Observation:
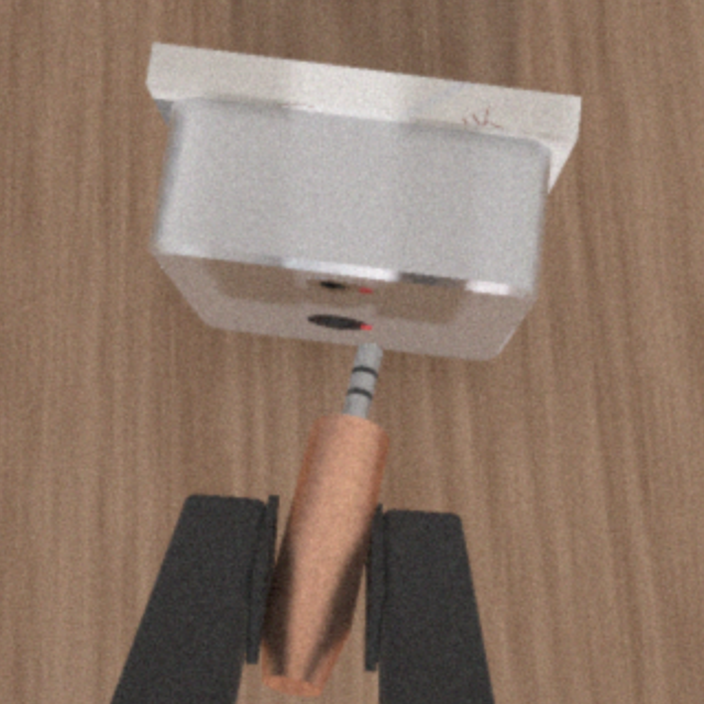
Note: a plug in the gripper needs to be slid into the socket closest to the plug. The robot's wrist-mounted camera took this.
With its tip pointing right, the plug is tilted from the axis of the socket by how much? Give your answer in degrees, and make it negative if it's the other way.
5
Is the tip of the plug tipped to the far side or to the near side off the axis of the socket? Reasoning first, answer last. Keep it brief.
If it were straight, the plug would be seen about 79° from end-on
It's seen about 55° from end-on
Its rear end leans 79 - 55 = 24° to the near side, so its tip points to the far side
Final answer: far side
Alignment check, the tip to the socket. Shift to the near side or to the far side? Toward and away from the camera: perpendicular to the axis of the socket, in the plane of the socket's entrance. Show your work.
Tip at [370, 348], socket at [332, 285]
Gap along the axis ≈ 9.3 mm
Pushed straight in, it lands at [379, 282]
Its miss has a component of 9.0 px to the near side
Scale that way ≈ 1.82 px/mm
Offset = 9.0 / 1.82 = 4.9 mm
Final answer: far side
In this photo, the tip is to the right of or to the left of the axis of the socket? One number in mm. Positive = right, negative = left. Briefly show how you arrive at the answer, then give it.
Tip at [370, 348], socket at [332, 285]
Gap along the axis ≈ 9.3 mm
Pushed straight in, it lands at [379, 282]
Its miss has a component of 45.6 px right
Scale that way ≈ 7.16 px/mm
Offset = 45.6 / 7.16 = 6.4 mm
Final answer: 6.4
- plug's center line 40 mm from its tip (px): [304, 631]
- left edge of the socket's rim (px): [318, 283]
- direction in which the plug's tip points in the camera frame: [0.17, -0.81, 0.55]
